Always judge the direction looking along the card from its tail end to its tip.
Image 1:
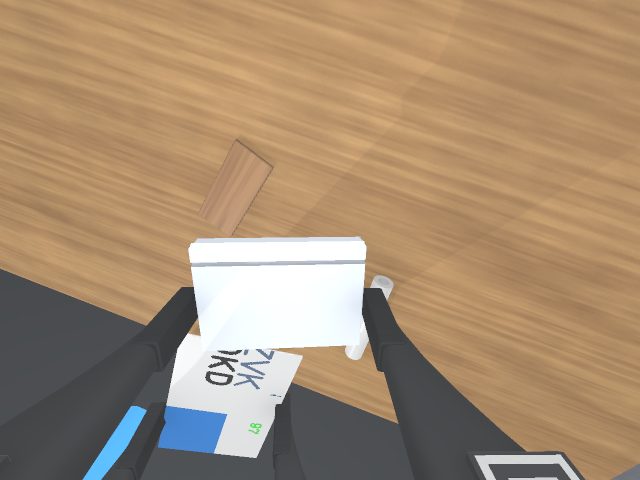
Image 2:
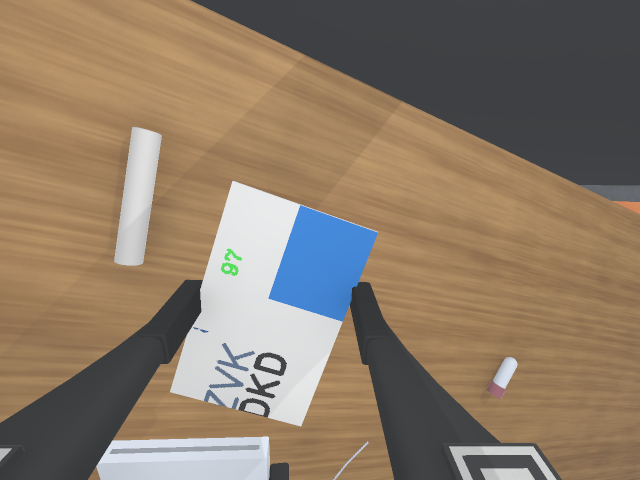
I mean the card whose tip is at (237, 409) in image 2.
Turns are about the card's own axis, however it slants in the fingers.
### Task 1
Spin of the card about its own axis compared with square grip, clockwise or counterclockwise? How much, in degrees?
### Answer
Counterclockwise, 1°
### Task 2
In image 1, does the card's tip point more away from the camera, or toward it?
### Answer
Toward
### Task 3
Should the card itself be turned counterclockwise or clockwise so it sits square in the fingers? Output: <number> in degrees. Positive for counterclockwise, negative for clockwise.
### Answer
-1
